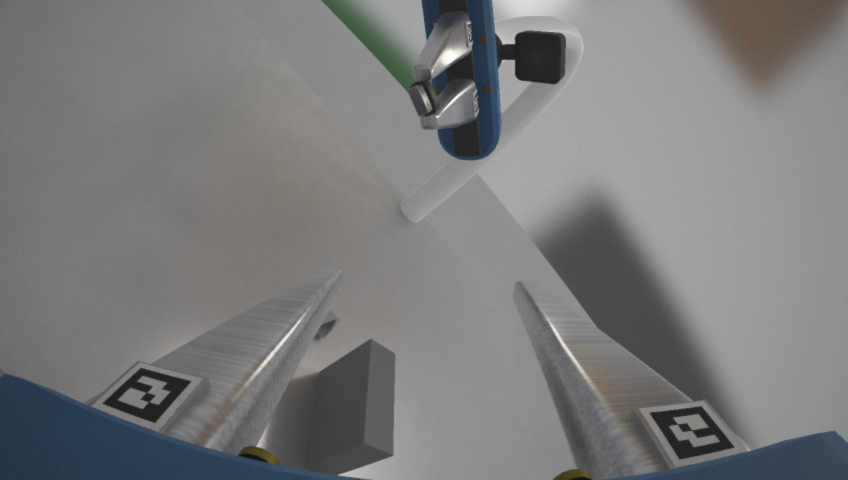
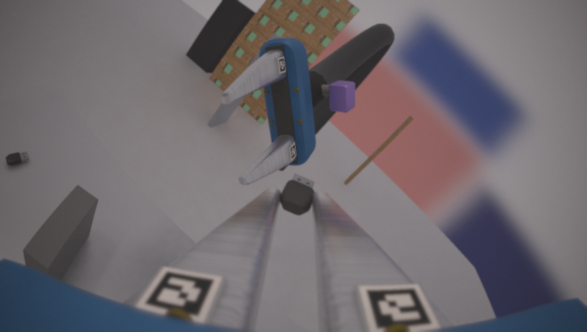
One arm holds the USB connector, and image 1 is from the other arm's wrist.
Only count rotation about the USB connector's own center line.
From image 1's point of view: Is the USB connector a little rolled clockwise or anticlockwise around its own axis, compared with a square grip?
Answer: anticlockwise

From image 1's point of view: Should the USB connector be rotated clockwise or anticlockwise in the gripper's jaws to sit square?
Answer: clockwise

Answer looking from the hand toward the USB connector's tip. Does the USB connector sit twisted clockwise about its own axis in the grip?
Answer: yes

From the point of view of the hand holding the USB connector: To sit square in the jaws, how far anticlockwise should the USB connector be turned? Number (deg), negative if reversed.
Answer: 18.0
